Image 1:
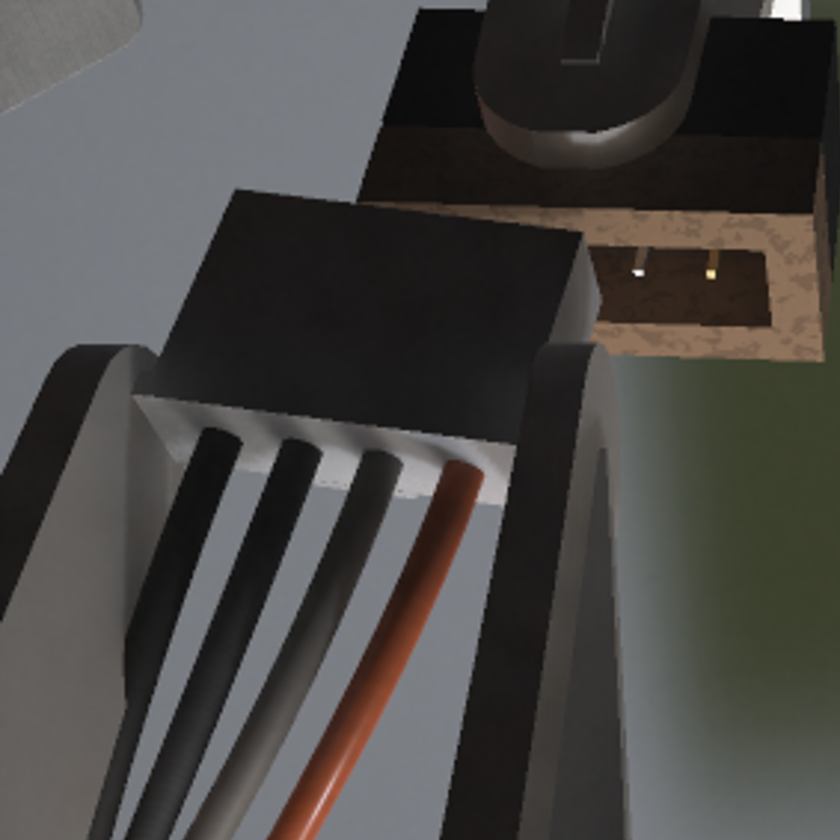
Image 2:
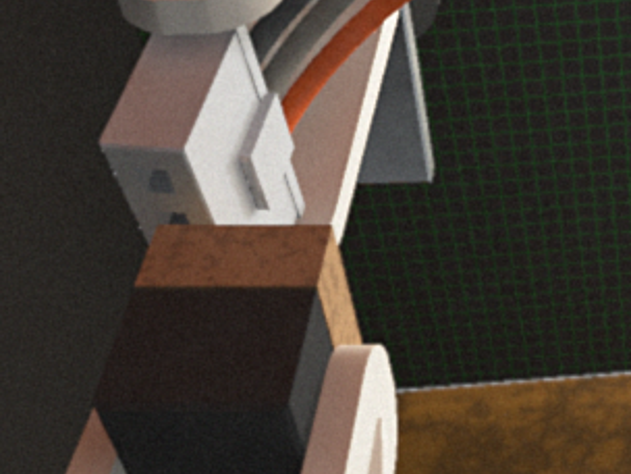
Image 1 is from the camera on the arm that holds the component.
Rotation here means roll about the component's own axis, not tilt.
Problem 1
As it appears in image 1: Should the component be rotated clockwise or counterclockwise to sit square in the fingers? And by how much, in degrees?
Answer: clockwise, 1°
